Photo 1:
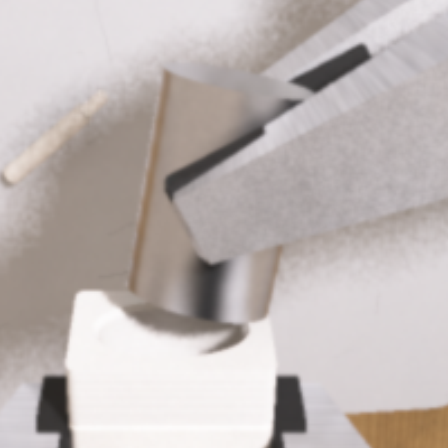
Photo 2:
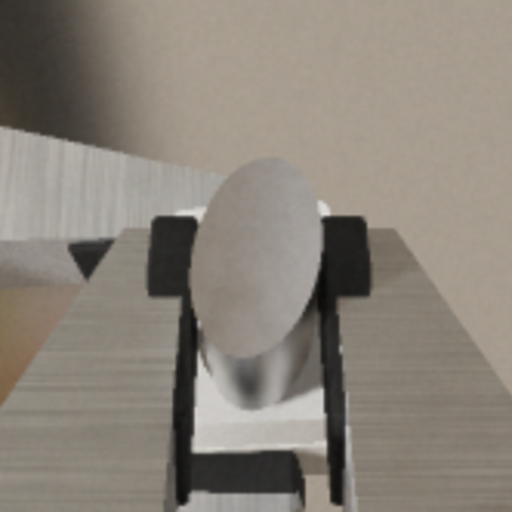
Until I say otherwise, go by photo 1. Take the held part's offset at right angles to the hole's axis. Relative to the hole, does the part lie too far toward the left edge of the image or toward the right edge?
It lies too far toward the right edge.

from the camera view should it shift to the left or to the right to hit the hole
to the left

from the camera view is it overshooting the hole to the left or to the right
to the right

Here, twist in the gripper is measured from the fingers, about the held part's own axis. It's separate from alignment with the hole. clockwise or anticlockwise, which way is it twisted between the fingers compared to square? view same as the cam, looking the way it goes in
clockwise

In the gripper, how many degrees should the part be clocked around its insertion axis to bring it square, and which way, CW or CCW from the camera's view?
12.2° CCW

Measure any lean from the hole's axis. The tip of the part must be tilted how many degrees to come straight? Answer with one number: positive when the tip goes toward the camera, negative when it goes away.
-6.8°

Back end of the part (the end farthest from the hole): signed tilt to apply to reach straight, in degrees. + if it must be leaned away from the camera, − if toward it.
-6.8°

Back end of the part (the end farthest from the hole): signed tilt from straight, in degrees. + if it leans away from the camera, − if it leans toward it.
6.8°

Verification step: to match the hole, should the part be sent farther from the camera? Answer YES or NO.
NO

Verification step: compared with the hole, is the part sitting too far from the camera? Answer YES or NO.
YES

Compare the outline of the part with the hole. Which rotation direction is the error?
Clockwise

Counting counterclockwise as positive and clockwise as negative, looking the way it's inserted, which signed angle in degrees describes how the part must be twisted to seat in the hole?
13.0°

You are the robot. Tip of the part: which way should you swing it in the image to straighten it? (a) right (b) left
a
